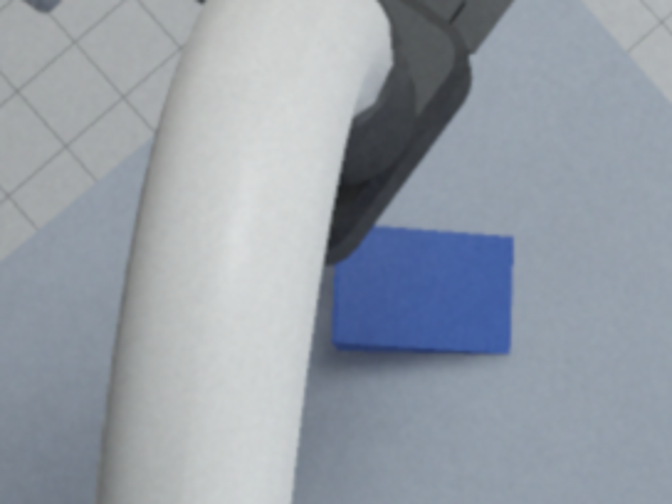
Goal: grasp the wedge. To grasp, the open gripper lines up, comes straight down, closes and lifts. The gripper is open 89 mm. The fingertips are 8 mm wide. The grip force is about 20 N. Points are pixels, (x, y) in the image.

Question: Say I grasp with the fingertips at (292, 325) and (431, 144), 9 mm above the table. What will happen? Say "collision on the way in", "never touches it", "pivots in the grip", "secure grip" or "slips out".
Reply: slips out
